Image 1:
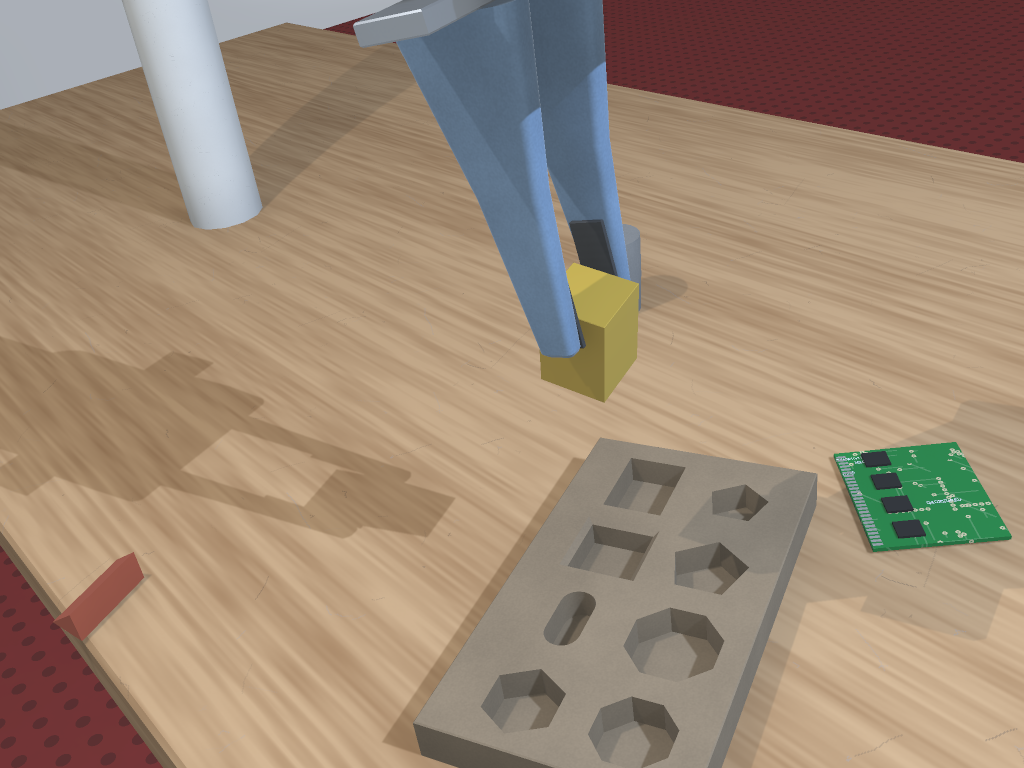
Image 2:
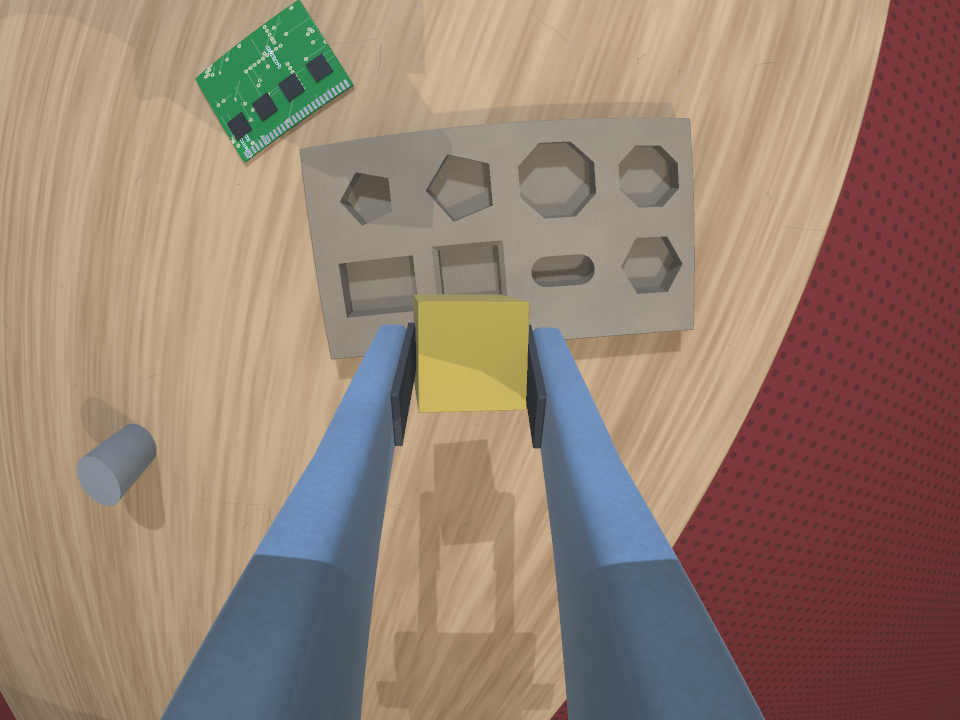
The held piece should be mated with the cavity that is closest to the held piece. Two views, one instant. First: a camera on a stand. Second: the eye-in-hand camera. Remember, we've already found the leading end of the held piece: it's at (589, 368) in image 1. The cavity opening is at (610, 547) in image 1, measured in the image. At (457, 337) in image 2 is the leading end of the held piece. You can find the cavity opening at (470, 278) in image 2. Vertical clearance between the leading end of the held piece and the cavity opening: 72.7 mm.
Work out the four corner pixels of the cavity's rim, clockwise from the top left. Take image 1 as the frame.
(592, 520), (652, 532), (629, 575), (566, 561)
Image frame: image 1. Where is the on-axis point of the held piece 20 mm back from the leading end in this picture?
(588, 321)
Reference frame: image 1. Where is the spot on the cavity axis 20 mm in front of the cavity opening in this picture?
(605, 502)
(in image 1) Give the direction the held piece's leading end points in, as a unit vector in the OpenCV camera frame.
[0.06, 0.71, 0.71]
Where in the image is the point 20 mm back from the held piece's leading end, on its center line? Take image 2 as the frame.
(466, 349)
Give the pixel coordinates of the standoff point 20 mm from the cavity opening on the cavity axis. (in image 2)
(469, 288)
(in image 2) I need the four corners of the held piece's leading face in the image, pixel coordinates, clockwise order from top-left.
(413, 294), (500, 294), (499, 379), (414, 381)
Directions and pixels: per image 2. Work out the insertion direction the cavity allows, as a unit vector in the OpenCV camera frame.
[0.01, -0.34, 0.94]
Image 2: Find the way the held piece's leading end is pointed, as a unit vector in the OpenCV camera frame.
[-0.15, -0.17, 0.97]
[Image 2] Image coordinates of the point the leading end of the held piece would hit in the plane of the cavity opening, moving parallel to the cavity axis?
(465, 282)
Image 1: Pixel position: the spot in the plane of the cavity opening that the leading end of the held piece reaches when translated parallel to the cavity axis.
(608, 542)
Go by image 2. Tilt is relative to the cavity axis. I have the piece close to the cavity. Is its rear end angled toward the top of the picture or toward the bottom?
Top
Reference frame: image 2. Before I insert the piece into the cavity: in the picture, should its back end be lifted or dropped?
Dropped
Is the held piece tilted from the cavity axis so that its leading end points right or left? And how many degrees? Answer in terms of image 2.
9° left
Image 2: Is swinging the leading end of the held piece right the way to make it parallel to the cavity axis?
Yes
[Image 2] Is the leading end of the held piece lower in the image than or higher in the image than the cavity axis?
Lower
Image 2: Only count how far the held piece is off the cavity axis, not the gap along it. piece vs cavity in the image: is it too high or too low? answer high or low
low
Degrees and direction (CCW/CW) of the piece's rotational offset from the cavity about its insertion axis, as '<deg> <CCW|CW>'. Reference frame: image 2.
7 CW
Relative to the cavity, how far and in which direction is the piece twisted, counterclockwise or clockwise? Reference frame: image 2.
It's twisted 7° clockwise.
